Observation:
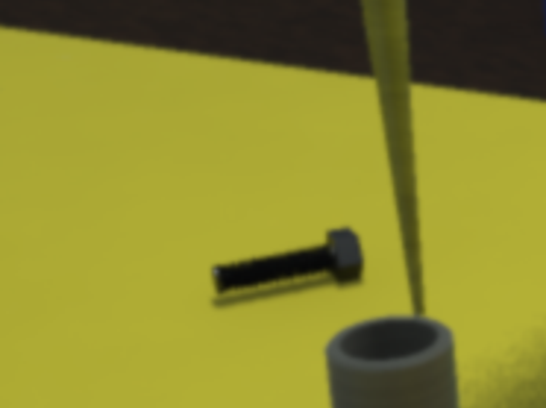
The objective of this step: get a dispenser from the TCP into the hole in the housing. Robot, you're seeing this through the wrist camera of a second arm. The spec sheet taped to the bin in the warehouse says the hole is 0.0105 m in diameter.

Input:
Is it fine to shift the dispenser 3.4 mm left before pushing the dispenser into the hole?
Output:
No. Swing the dispenser's rear end 19° closer to the camera, pivoting on its tip. Then make that move, and guide it straight in.
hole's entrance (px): [389, 339]
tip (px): [419, 315]
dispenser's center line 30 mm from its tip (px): [388, 40]
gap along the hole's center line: 2.3 mm
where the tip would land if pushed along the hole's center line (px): [421, 334]
